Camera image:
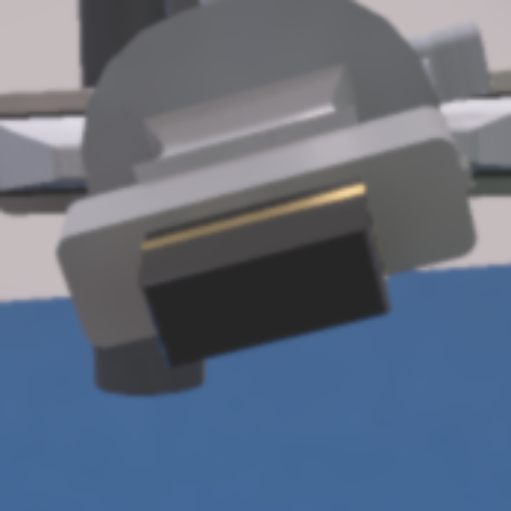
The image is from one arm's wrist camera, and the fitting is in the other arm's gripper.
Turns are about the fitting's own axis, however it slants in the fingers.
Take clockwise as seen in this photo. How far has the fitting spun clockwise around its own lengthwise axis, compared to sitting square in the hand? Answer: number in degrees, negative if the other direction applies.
-13
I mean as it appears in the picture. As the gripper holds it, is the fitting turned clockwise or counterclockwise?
Counterclockwise
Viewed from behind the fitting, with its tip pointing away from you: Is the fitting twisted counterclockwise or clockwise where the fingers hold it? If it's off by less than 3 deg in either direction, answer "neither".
Clockwise
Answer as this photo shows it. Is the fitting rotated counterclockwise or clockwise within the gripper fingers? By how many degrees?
Counterclockwise, 13 deg
